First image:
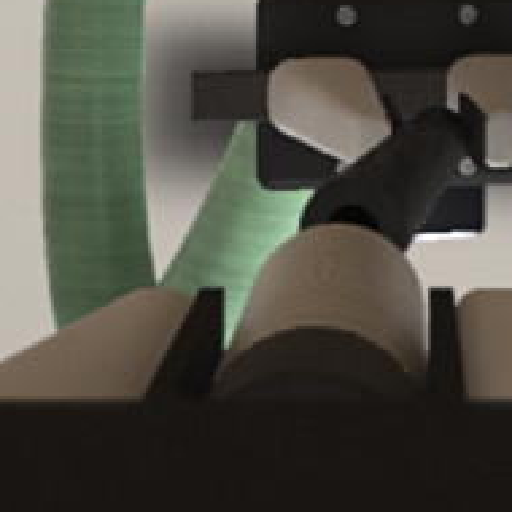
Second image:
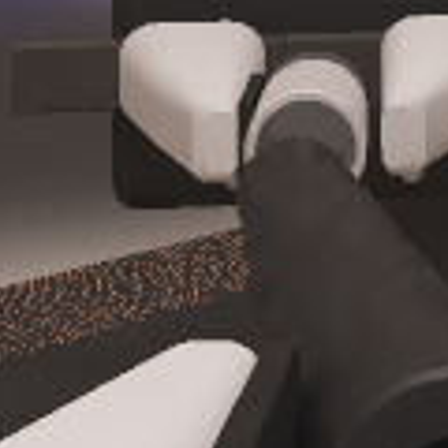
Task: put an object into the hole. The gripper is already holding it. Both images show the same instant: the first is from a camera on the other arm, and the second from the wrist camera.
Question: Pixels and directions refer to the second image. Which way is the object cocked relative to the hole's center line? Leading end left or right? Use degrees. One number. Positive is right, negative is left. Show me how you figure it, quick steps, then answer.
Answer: Leading end at [293, 194]
50 mm back along its center line: [333, 273]
If it were straight, that would be at [263, 339]
The difference has a component of 69.8 px right
At about 10.96 px/mm, that's 69.8 / 10.96 = 6.4 mm
Its tail end leans asin(6.4 / 50) = 7° that way, so its leading end points left
So: -7
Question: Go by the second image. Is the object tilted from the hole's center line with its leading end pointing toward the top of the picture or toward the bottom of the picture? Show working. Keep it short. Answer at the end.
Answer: Leading end at [293, 194]
50 mm back along its center line: [333, 273]
If it were straight, that would be at [263, 339]
The difference has a component of 59.9 px toward the top of the picture
At about 10.82 px/mm, that's 59.9 / 10.82 = 5.5 mm
Its tail end leans asin(5.5 / 50) = 6° that way, so its leading end points toward the bottom of the picture
So: Down
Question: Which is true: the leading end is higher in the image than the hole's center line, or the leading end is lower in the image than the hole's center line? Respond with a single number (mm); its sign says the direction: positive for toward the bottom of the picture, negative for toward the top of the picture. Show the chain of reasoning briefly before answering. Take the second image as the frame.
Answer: Leading end at [293, 194], hole at [305, 150]
Gap along the axis ≈ 30.2 mm
Pushed straight in, it lands at [305, 139]
Its miss has a component of 11.3 px toward the top of the picture
Scale that way ≈ 6.86 px/mm
Offset = 11.3 / 6.86 = 1.6 mm
So: -1.6
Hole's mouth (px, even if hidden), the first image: [337, 311]
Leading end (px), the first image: [352, 233]
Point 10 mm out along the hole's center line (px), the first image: [343, 275]
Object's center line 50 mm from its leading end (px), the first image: [403, 176]
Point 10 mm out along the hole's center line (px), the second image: [302, 167]
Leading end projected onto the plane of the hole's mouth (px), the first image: [336, 327]
